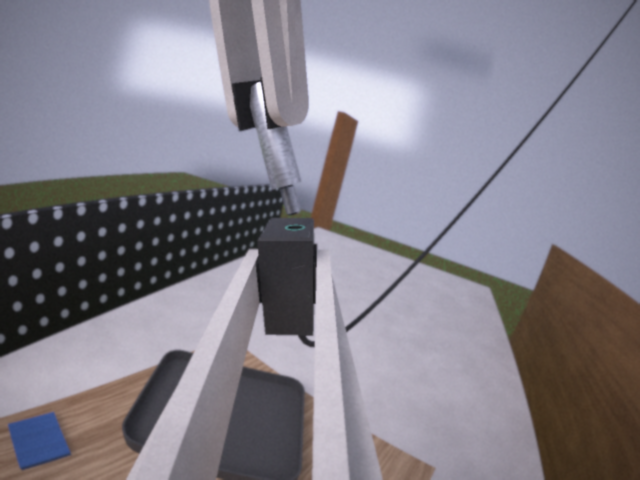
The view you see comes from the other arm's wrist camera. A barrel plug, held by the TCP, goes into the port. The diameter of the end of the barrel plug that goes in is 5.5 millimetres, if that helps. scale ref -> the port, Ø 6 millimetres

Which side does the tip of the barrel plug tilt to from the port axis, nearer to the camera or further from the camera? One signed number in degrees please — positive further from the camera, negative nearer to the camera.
-8
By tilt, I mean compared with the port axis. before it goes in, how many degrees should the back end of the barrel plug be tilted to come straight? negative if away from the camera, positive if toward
+8°
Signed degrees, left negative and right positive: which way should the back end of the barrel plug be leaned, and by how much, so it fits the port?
+14°
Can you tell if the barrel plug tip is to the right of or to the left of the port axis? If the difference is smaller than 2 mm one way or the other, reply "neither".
neither
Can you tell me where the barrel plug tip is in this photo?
x=294, y=214
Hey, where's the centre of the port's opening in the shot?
x=295, y=227
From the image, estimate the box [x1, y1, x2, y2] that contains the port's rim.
[287, 225, 302, 229]
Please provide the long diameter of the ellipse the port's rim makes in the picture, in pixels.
15
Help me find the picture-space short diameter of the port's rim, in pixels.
4
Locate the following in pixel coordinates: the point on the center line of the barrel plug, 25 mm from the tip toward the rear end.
x=277, y=149
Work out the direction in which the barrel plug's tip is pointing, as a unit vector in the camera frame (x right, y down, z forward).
[0.25, 0.95, 0.18]
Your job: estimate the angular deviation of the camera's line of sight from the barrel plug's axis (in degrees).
85
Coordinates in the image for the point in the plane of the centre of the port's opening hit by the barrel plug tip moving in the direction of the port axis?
x=294, y=229
